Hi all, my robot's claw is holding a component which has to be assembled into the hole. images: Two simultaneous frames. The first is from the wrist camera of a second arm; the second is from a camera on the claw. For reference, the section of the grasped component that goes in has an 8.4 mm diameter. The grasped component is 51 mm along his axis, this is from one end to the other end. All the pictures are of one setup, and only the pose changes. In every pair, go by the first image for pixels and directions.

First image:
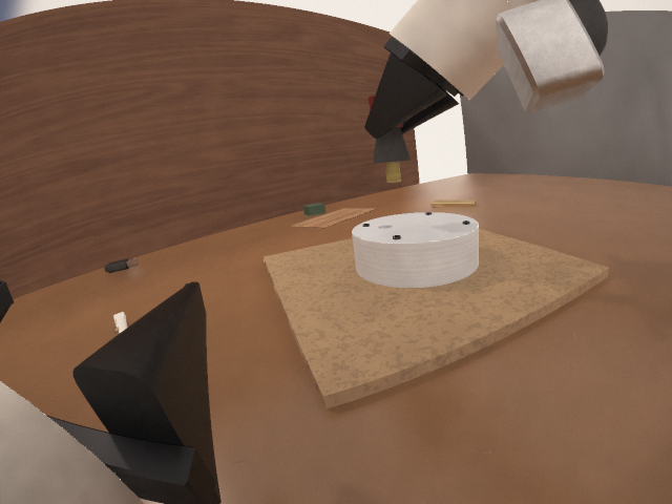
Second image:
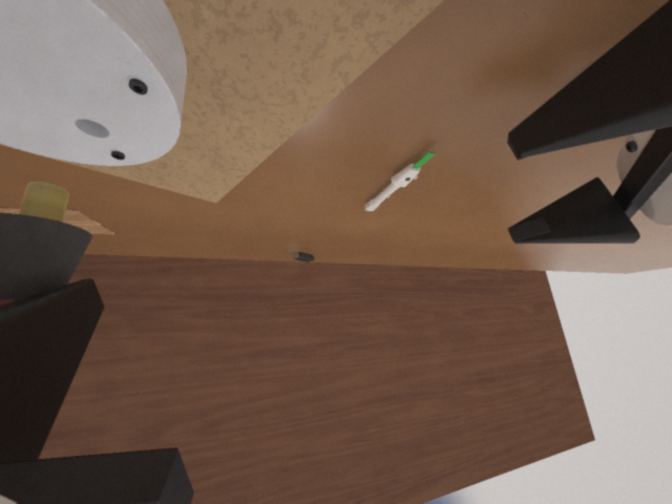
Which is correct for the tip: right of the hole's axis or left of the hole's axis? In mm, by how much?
Right, 7.7 mm

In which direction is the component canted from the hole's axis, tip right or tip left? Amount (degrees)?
0°

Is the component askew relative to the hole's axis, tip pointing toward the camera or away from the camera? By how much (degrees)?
0°

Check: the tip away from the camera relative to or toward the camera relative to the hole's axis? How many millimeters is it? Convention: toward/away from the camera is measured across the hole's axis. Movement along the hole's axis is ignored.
Toward, 2.5 mm
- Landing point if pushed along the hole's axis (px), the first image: [397, 226]
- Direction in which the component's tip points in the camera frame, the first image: [0.12, 0.95, 0.28]

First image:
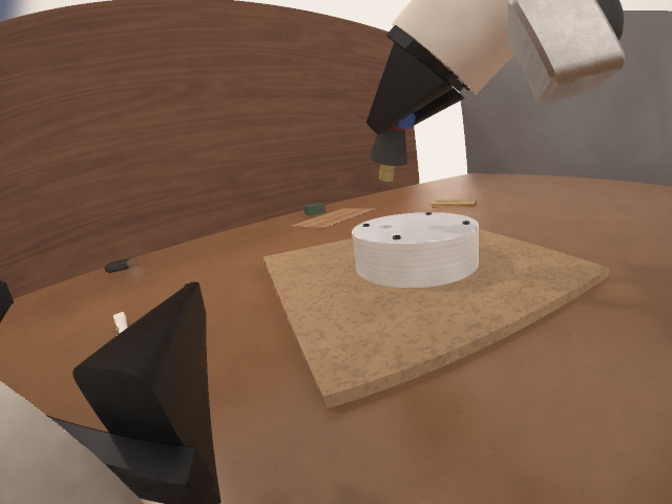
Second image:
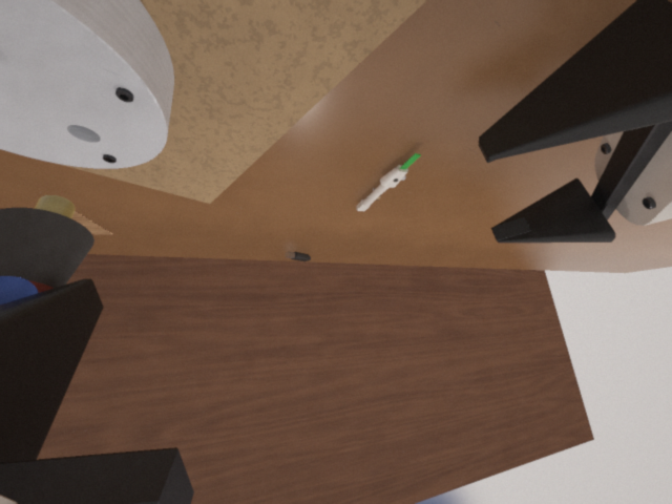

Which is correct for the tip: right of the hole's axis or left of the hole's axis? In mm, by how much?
Right, 3.0 mm

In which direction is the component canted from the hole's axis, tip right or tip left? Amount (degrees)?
Left, 12°

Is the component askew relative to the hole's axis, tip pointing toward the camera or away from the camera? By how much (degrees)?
Away, 17°

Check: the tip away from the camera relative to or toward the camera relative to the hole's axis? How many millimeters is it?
Toward, 1.8 mm
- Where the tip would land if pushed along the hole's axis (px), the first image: [390, 227]
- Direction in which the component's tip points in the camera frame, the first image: [-0.06, 0.82, 0.57]

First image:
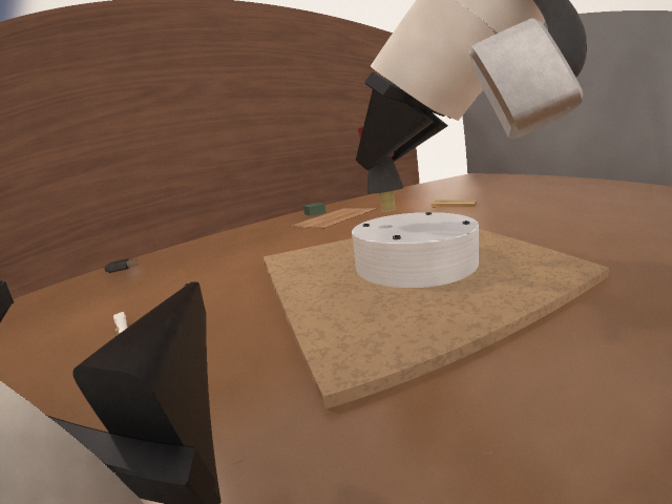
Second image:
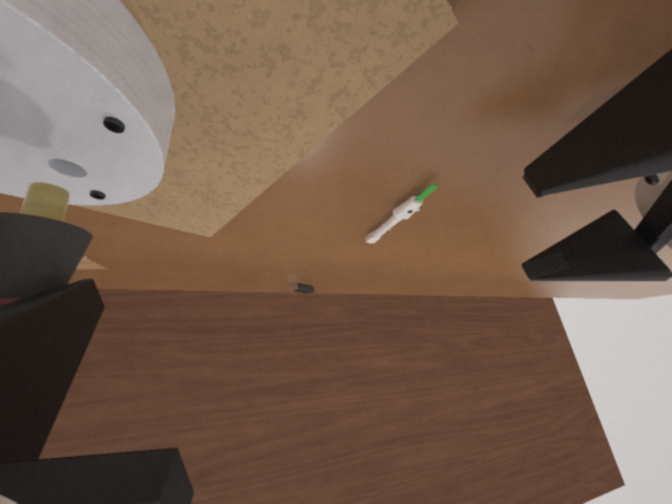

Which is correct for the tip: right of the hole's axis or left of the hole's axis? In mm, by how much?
Right, 3.0 mm

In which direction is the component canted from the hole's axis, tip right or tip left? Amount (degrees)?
Right, 4°

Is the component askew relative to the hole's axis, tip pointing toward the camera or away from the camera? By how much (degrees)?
Toward, 2°

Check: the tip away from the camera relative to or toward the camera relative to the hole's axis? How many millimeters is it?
Toward, 2.6 mm
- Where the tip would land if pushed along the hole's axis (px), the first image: [390, 227]
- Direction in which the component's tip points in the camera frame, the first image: [0.19, 0.95, 0.24]

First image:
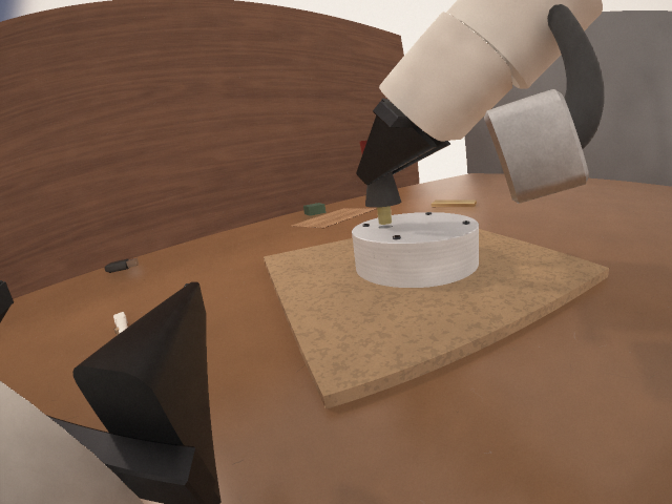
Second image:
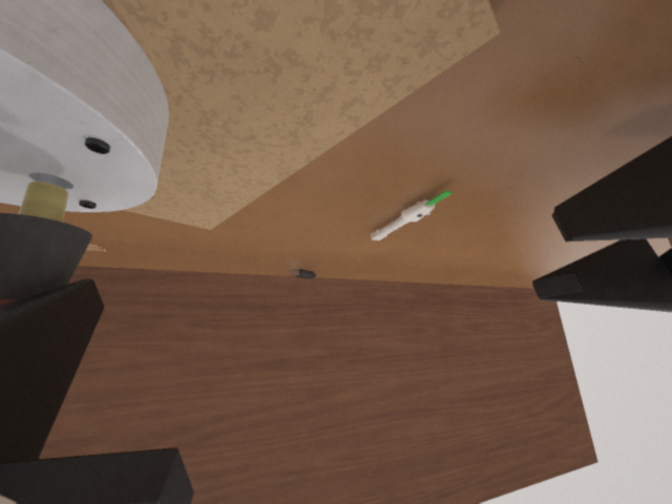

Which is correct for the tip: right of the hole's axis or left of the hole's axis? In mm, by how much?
Right, 0.1 mm

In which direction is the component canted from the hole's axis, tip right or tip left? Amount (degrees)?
Right, 1°

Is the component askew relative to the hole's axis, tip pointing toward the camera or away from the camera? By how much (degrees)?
Away, 2°

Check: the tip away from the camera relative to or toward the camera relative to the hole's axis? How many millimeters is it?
0.0 mm
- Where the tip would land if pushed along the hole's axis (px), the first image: [385, 226]
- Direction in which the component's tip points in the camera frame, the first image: [0.14, 0.94, 0.31]

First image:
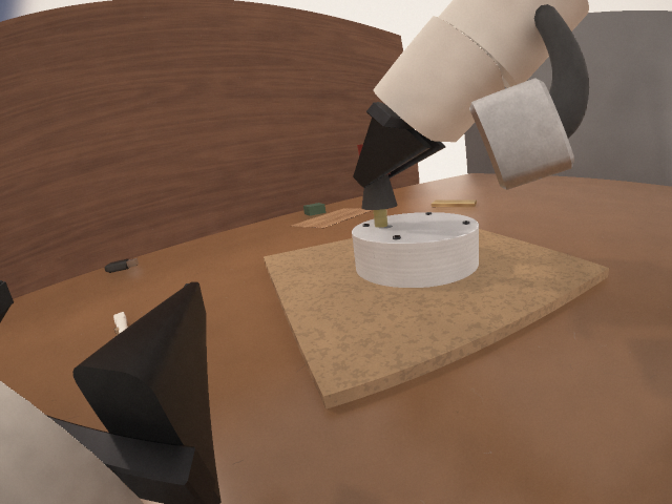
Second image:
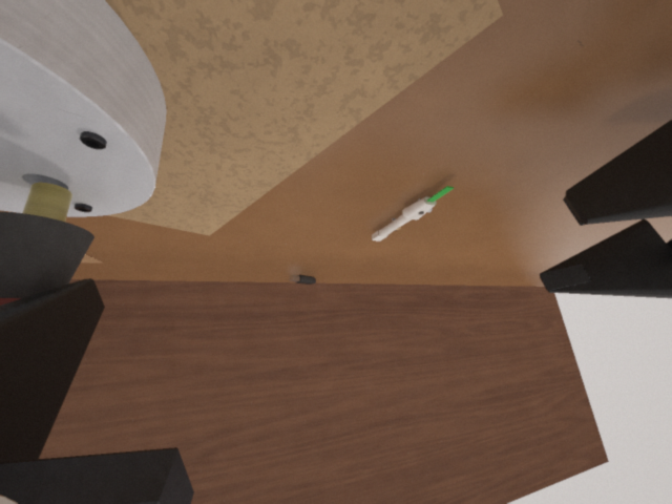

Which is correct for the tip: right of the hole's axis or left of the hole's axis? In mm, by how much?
Left, 2.6 mm

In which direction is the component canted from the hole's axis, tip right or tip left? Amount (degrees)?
0°

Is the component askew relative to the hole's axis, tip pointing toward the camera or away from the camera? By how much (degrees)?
0°

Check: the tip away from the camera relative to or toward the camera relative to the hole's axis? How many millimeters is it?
Away, 2.3 mm
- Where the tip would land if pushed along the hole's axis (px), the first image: [381, 226]
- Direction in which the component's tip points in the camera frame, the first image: [0.12, 0.95, 0.28]

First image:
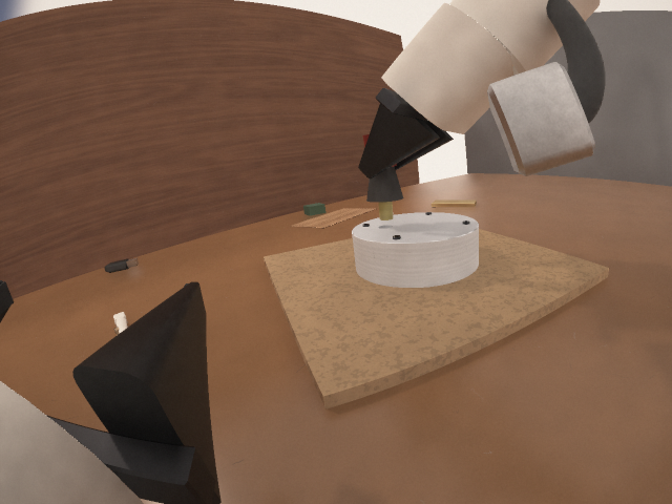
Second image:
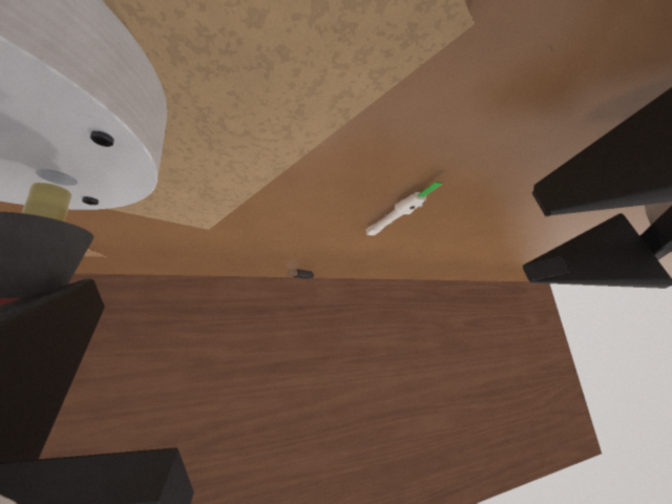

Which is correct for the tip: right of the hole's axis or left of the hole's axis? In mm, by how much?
Right, 1.1 mm

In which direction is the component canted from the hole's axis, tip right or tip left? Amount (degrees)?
Left, 1°

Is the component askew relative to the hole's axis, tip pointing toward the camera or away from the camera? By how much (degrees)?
0°

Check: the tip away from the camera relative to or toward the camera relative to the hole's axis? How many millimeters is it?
Toward, 2.1 mm
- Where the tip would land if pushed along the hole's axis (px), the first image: [387, 227]
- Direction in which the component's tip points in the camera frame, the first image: [0.11, 0.95, 0.30]
